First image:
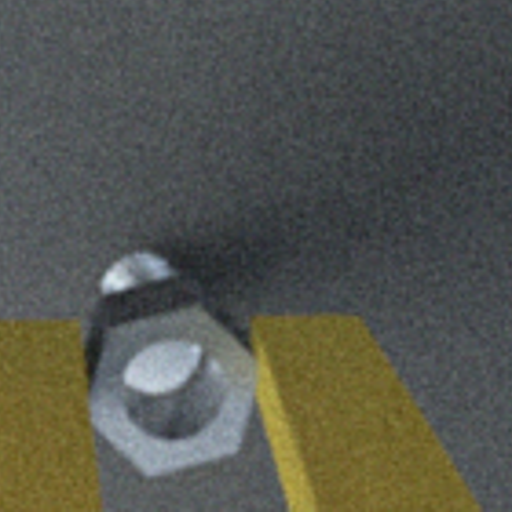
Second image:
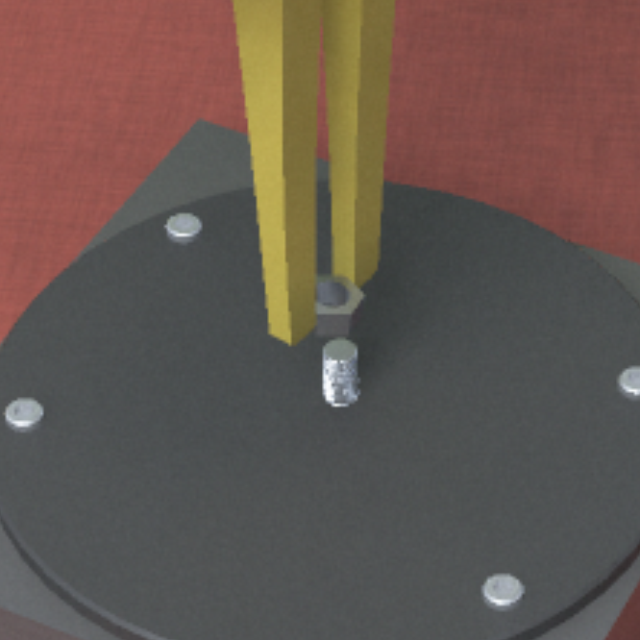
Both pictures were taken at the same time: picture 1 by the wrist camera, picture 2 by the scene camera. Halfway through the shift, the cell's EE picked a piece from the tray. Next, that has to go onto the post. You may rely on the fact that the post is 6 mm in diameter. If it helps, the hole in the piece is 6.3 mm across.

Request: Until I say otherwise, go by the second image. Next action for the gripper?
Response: Swing the piece's back end 7° left, pivoting on its leading end. Shift the piece 2 mm right and 1 mm to the near side. Then slide it straight on.
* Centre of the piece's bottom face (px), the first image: (160, 352)
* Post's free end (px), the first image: (154, 350)
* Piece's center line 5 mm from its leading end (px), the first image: (173, 390)
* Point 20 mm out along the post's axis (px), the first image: (181, 483)
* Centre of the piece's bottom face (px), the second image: (328, 316)
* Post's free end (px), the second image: (340, 350)
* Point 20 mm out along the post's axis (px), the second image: (338, 260)
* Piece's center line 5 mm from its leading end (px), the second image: (331, 294)
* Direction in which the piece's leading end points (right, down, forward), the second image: [-0.14, 0.71, 0.69]
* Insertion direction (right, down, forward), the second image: [-0.03, 0.72, 0.70]
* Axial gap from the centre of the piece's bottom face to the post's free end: 6 mm
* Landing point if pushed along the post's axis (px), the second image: (329, 344)
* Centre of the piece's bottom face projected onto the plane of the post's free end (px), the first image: (153, 315)
